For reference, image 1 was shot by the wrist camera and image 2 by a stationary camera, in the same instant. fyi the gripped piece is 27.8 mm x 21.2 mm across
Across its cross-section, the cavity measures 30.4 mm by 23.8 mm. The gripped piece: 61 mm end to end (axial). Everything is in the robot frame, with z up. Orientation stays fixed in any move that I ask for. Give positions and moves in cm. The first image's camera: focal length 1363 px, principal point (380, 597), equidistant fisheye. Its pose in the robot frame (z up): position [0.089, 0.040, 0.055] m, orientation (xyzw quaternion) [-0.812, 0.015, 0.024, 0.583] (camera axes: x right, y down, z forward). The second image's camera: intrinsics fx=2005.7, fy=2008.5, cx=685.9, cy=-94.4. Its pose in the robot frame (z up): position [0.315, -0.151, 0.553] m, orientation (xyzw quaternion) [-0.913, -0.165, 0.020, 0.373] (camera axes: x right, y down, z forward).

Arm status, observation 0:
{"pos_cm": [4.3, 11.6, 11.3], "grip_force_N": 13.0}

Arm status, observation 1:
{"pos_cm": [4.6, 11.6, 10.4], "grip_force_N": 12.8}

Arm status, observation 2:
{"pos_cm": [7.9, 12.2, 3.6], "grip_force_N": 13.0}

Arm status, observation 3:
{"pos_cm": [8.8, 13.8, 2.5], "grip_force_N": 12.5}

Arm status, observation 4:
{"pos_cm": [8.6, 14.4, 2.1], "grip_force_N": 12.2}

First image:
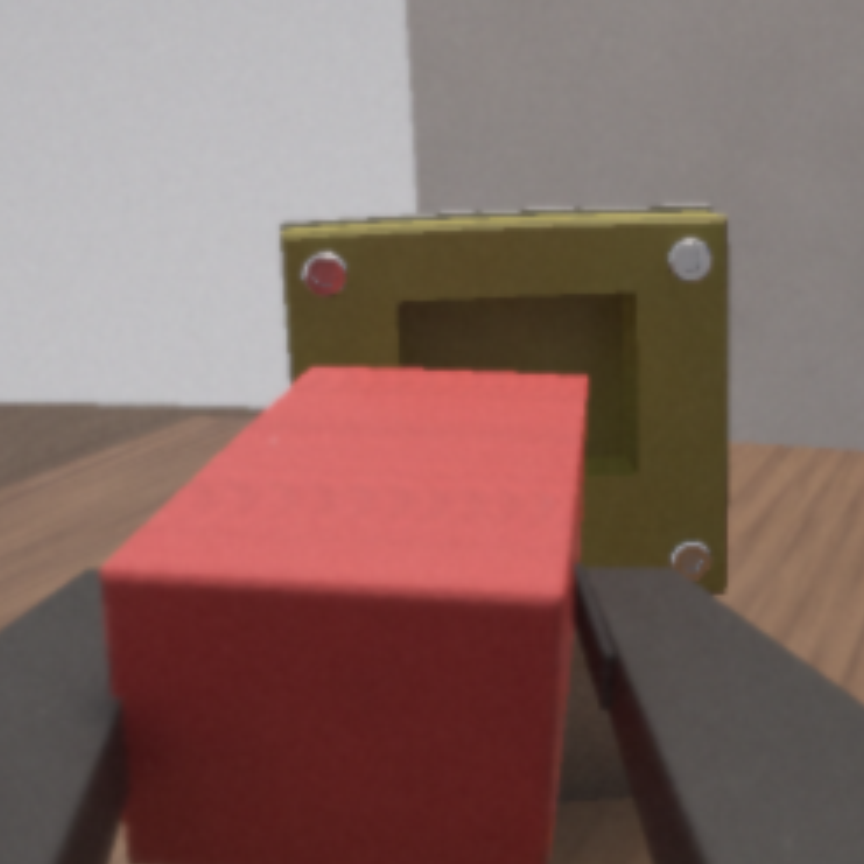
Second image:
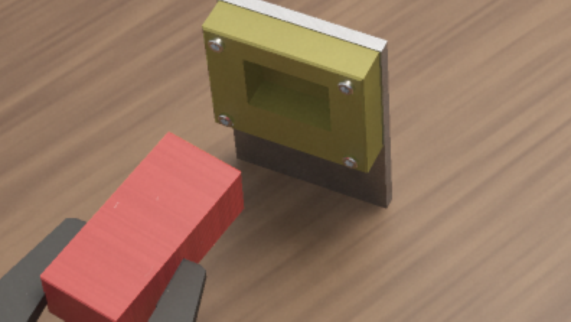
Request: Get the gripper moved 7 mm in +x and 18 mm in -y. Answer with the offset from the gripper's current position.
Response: [0.7, -1.8, 0.0]

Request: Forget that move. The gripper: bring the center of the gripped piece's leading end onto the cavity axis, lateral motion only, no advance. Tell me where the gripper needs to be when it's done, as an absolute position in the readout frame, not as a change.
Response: [9.7, 14.4, 2.3]
